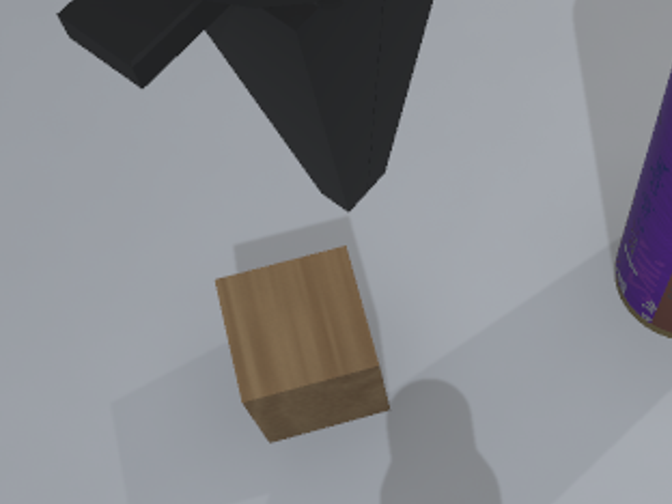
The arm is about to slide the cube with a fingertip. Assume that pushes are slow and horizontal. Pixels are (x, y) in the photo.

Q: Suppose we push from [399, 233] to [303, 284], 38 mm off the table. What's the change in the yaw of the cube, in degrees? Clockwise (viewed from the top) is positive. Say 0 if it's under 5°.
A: -32
